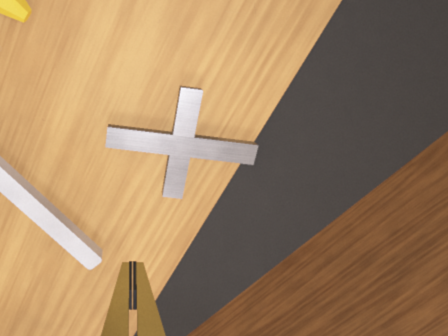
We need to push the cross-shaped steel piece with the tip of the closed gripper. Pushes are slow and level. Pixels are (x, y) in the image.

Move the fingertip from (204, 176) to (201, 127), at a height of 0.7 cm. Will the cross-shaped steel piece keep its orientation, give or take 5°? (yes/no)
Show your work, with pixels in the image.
In the image, it goes mostly up.
The center of mass is at (181, 144).
The push's line passes right of the center of mass.
Pushing up, right of the center of mass, turns it counterclockwise.
Answer: no
